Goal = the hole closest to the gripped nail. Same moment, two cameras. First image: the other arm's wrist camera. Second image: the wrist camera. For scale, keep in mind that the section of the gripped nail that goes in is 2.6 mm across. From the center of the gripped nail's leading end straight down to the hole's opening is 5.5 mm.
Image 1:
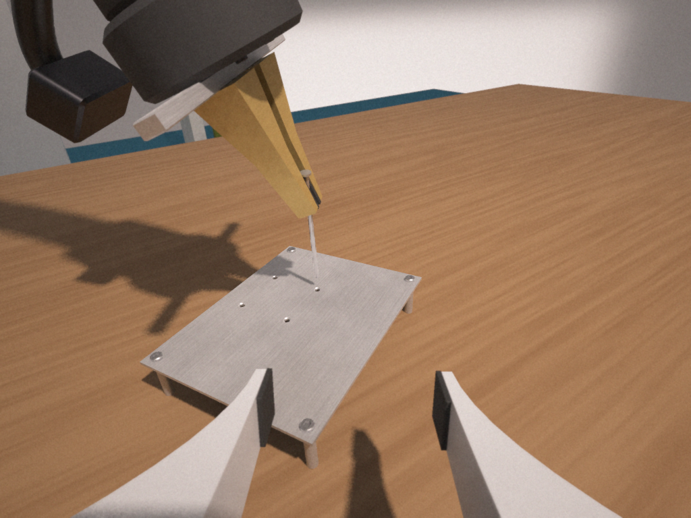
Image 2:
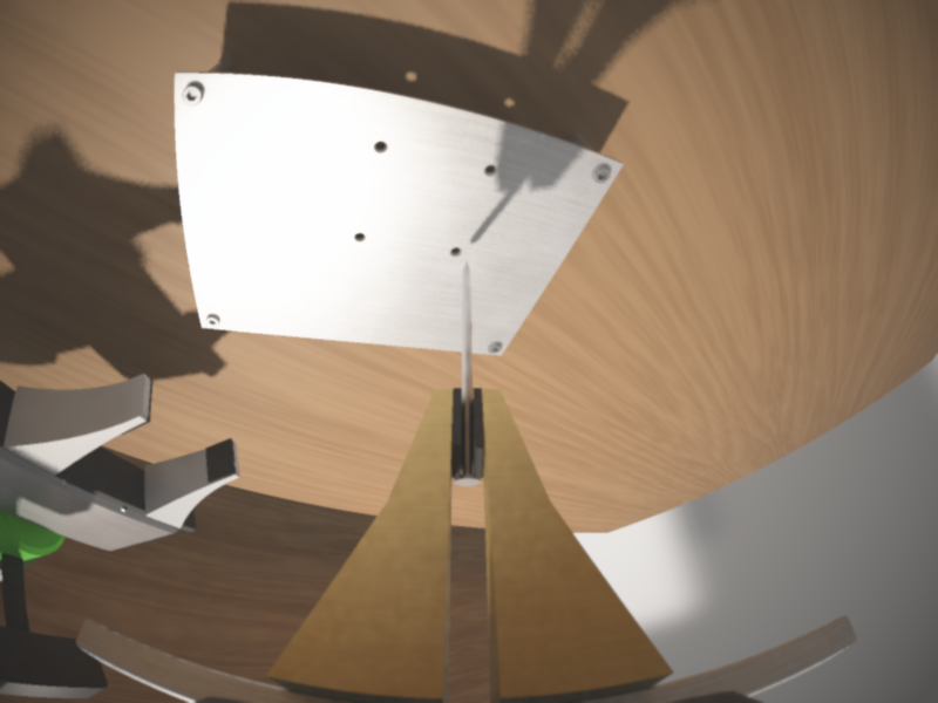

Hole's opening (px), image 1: [317, 289]
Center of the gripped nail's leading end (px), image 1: [317, 279]
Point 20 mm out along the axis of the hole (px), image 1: [314, 260]
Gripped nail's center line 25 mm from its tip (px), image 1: [313, 244]
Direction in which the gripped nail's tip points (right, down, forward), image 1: [0.04, 0.78, 0.62]
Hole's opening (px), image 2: [456, 252]
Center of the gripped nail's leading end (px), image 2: [466, 262]
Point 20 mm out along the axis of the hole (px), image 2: [464, 297]
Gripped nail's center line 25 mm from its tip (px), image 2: [466, 325]
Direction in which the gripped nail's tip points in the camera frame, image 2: [0.00, -0.82, 0.57]
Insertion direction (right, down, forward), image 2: [-0.13, -0.80, 0.59]
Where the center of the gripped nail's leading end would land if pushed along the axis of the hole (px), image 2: [463, 250]
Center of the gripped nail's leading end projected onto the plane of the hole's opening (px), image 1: [317, 286]

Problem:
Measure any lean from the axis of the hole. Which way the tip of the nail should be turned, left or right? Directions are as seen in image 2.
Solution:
It should be turned to the left.

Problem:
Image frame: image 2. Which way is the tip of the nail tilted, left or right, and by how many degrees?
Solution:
Right, 7.8 degrees

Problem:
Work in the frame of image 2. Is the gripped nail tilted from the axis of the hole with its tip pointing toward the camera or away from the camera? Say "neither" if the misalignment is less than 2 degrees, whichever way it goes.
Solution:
neither
